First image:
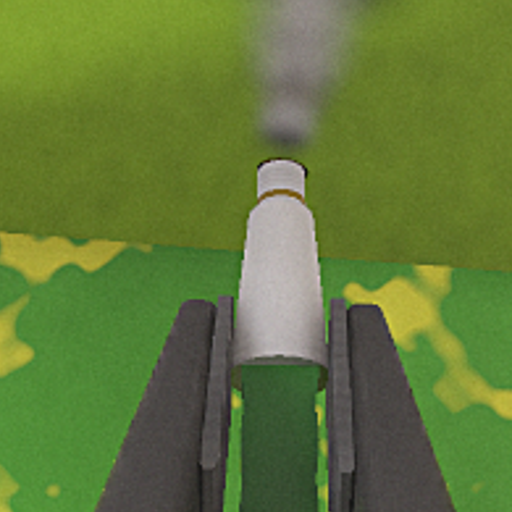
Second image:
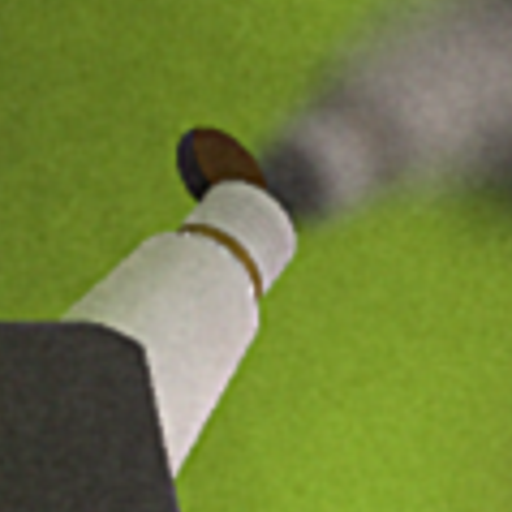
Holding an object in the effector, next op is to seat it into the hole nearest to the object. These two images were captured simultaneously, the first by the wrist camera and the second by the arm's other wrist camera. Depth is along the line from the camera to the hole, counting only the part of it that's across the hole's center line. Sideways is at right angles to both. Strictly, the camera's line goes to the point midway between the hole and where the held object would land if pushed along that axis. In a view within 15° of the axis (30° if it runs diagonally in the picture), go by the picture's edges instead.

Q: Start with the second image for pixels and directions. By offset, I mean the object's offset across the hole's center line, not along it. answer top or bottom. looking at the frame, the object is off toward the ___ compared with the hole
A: bottom
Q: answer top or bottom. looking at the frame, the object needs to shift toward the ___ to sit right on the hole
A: top
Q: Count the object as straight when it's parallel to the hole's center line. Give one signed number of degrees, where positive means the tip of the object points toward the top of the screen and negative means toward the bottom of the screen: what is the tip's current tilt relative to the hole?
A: 6
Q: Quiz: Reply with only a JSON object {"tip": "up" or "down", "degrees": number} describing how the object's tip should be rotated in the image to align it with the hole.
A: {"tip": "down", "degrees": 6}
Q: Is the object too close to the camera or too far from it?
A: Too close
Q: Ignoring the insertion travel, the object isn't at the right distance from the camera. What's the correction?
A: Move it farther from the camera.
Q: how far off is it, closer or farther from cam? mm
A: closer, 1.4 mm
